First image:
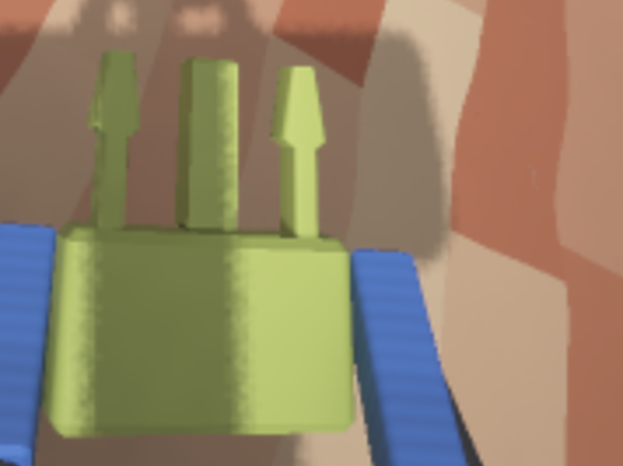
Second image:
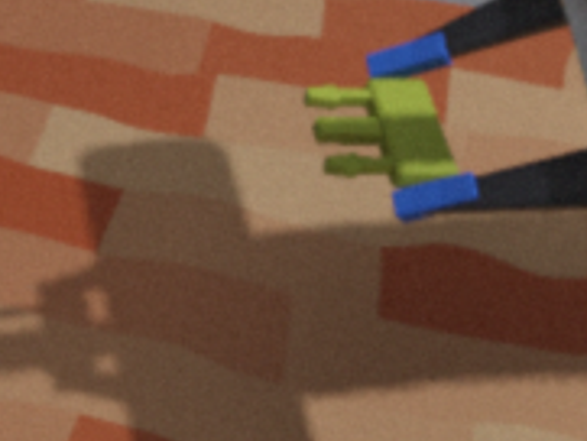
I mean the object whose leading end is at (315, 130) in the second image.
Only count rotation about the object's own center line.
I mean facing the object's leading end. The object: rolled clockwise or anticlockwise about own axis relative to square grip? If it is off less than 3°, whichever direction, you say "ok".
anticlockwise
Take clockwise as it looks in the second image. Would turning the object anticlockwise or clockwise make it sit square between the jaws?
clockwise
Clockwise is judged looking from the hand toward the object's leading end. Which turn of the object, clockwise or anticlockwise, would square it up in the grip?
anticlockwise
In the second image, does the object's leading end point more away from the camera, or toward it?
toward
